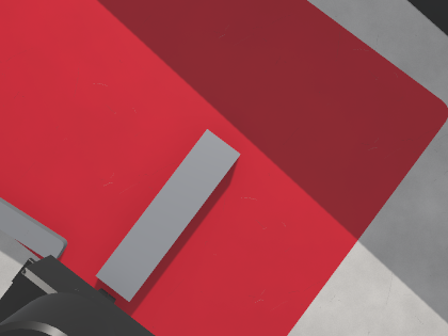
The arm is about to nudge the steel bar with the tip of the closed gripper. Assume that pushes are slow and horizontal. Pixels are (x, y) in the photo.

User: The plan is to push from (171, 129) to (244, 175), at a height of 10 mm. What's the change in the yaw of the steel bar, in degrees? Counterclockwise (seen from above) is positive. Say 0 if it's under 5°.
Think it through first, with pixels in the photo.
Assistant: In the photo, it goes mostly right.
The center of mass is at (169, 213).
The push's line passes above the center of mass.
Pushing right, above the center of mass, turns it clockwise.
Answer: -33
